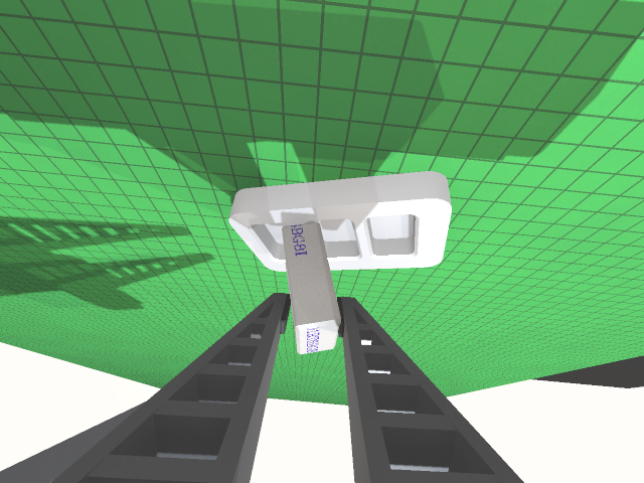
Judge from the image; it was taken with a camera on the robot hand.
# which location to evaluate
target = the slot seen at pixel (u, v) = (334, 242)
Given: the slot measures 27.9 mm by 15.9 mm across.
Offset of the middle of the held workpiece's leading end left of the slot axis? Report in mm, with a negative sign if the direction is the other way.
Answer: 12.1
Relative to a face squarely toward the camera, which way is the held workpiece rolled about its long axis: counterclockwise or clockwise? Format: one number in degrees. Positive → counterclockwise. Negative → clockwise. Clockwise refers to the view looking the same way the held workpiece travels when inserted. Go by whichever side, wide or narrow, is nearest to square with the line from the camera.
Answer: -4.7
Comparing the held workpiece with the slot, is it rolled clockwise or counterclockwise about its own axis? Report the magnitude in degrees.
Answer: clockwise, 15.4°
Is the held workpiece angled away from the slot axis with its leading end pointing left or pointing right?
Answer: left
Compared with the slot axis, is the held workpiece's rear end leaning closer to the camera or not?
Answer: yes
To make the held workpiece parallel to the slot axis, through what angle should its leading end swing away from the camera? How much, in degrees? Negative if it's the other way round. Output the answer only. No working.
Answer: -4.9
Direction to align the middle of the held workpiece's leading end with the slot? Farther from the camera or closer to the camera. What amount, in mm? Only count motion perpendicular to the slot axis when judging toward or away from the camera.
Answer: farther, 5.9 mm
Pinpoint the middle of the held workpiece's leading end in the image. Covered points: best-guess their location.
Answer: (301, 244)
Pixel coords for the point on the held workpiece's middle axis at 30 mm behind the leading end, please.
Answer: (315, 325)
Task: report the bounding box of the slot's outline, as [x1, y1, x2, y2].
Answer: [304, 220, 360, 260]
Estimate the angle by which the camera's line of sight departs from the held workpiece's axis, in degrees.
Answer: 55.9°
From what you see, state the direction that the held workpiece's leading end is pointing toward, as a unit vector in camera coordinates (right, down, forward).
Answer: [-0.18, -0.81, 0.56]
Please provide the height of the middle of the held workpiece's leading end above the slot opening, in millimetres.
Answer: 5.4 mm
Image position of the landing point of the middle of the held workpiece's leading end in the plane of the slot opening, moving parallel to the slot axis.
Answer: (302, 231)
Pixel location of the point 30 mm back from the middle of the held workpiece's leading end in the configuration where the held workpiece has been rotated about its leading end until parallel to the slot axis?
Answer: (290, 329)
